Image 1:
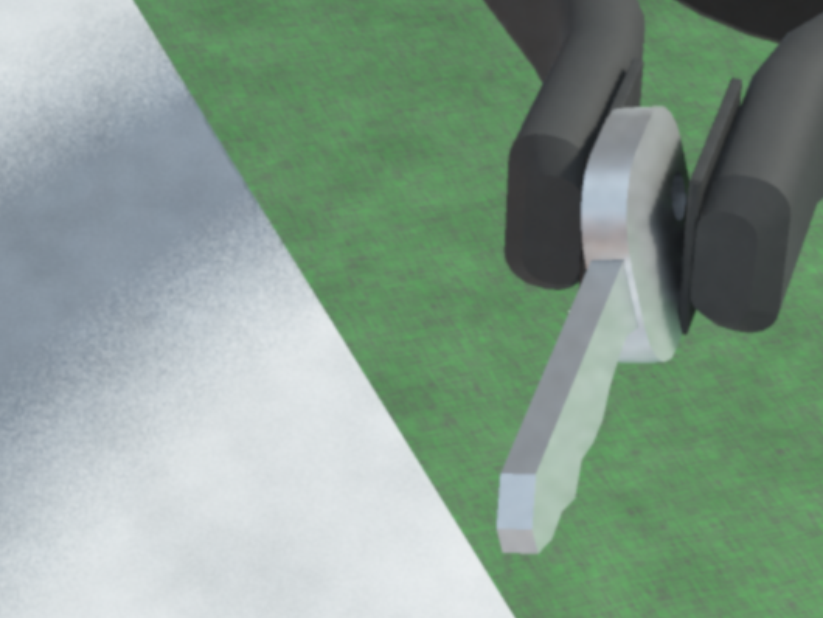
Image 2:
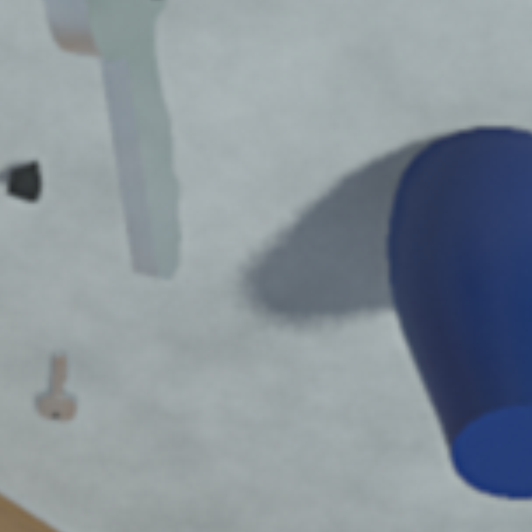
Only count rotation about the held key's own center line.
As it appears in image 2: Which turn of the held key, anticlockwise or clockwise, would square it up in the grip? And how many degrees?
anticlockwise, 15.2 degrees

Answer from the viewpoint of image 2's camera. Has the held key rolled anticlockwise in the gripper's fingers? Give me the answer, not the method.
no

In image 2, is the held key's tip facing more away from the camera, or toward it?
away
